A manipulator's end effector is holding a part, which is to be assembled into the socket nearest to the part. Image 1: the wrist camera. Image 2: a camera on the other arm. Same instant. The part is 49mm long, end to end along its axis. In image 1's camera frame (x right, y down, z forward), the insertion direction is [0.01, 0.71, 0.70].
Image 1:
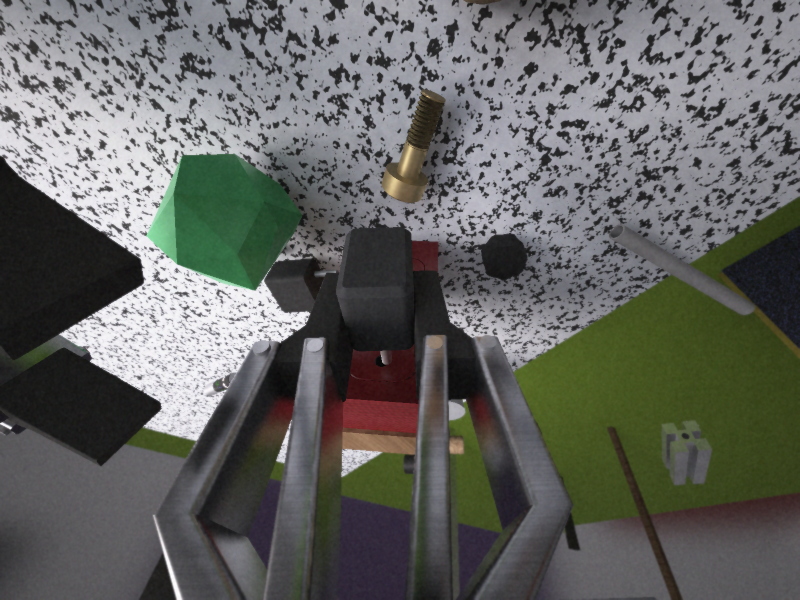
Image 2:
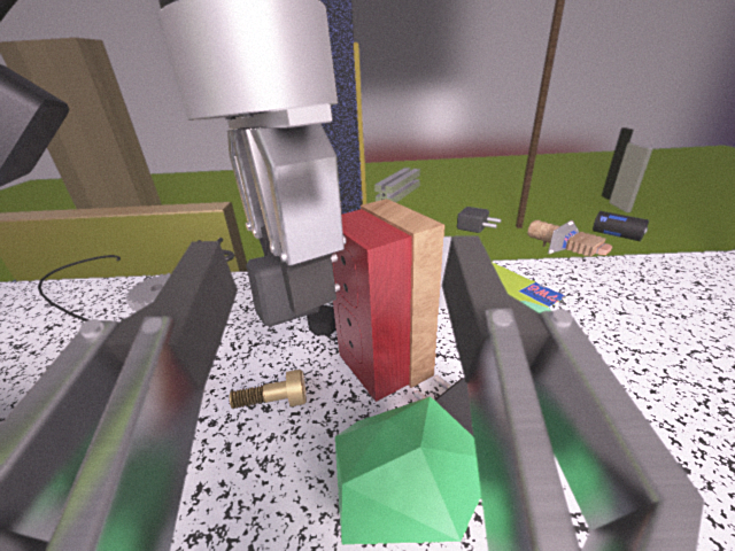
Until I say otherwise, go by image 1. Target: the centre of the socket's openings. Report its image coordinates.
(384, 343)
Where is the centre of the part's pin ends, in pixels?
(387, 341)
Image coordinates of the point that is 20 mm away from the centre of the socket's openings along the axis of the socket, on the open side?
(381, 312)
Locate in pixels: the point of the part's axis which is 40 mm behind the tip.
(378, 274)
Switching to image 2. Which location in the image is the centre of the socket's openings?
(344, 274)
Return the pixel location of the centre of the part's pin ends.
(337, 272)
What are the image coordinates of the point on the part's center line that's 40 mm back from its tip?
(271, 290)
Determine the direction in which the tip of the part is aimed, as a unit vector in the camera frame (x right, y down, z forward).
[0.85, -0.24, 0.46]
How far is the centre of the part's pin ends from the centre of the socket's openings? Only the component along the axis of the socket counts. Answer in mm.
4 mm
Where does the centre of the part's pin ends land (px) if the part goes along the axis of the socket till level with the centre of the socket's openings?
(343, 270)
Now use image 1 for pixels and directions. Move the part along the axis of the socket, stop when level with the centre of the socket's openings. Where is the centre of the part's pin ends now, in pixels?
(388, 346)
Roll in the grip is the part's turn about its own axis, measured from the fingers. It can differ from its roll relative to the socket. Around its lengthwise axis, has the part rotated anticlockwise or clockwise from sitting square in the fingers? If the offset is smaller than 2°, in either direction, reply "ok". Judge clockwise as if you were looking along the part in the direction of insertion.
ok
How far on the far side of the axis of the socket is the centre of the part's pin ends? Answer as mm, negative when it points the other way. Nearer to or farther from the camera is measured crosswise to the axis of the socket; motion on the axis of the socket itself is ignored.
-2
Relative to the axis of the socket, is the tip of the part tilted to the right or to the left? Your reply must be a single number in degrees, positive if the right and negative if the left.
1
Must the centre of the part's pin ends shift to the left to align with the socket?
yes
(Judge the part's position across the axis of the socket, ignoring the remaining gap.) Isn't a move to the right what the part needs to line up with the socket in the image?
No
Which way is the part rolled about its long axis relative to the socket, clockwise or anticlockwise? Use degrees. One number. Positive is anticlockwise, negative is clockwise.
6
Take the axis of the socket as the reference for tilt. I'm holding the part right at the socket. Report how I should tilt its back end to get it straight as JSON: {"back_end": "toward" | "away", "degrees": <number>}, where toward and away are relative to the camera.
{"back_end": "away", "degrees": 4}
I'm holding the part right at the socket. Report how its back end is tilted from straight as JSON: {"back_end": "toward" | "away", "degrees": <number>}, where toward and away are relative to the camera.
{"back_end": "toward", "degrees": 4}
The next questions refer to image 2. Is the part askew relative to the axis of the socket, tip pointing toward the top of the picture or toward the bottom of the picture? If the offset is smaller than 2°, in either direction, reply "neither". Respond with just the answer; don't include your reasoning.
down
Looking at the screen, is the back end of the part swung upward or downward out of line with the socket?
upward
